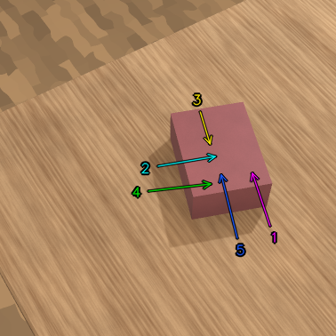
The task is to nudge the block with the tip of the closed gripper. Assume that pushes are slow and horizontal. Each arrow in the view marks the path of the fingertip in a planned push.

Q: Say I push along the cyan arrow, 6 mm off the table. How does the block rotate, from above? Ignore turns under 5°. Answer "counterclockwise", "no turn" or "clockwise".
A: clockwise
